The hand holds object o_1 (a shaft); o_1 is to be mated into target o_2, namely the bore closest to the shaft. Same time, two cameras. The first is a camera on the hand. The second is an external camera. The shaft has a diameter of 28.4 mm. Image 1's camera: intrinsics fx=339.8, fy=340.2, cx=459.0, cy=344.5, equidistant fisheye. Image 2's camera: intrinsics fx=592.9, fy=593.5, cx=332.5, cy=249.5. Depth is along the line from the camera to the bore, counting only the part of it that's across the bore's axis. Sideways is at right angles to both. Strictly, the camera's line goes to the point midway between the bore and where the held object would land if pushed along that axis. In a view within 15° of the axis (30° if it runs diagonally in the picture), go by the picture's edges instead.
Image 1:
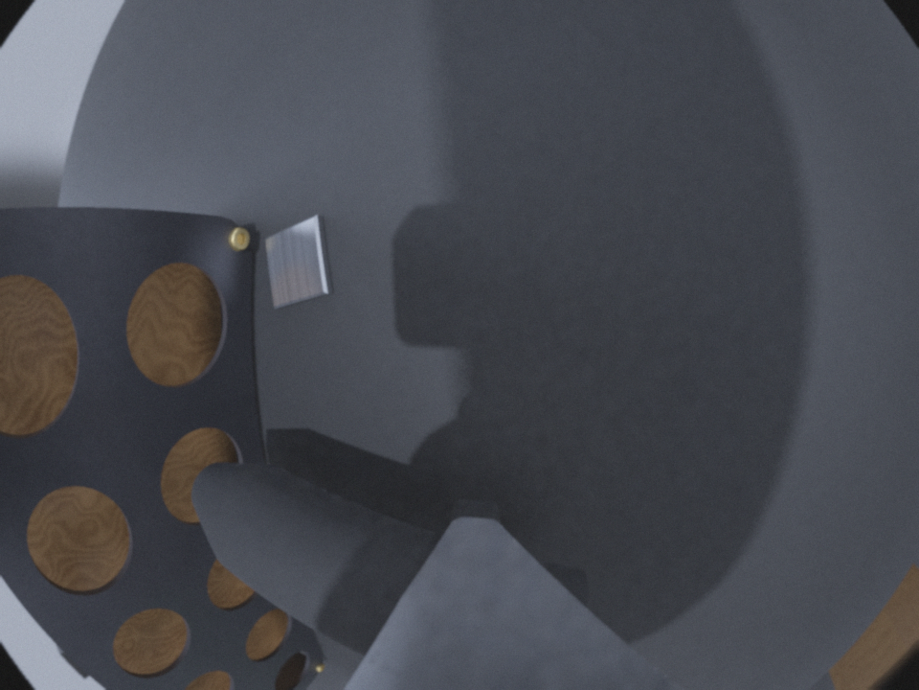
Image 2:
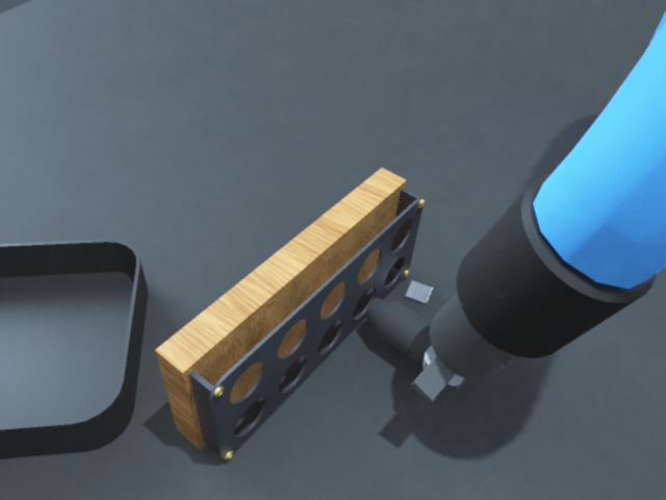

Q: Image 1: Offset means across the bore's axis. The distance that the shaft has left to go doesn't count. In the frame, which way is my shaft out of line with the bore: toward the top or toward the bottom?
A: bottom
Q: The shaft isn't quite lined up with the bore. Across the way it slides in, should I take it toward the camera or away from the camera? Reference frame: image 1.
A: away
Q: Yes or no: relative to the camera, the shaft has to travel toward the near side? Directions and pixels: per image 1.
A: No
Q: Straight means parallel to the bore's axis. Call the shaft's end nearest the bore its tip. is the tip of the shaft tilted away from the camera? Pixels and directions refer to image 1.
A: no
